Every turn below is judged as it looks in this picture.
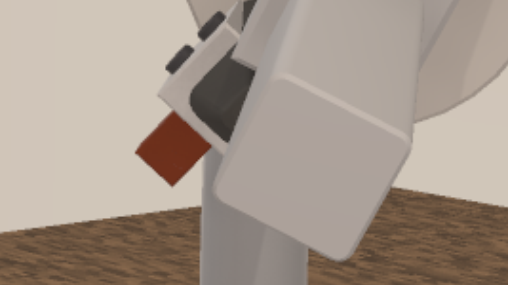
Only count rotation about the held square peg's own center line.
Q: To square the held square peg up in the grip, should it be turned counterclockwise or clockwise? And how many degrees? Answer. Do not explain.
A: 15.8 degrees clockwise
